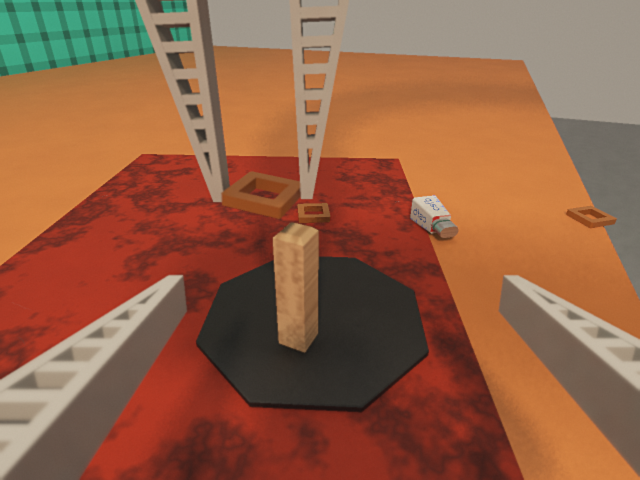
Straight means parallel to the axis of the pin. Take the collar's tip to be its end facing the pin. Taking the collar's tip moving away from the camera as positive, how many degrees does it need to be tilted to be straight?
-2°
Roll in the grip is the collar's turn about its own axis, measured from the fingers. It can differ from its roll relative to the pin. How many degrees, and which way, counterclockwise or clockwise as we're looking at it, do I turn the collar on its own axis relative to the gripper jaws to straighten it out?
19 degrees counterclockwise
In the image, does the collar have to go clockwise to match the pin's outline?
Yes.
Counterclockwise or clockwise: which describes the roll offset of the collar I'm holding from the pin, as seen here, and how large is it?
Counterclockwise, 6°.
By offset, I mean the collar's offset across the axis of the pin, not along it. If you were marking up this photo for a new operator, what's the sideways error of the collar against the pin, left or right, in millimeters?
Left, 11 mm
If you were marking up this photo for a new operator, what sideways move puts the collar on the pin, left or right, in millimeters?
Right, 11 mm
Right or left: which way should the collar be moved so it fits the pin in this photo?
right
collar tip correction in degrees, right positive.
3
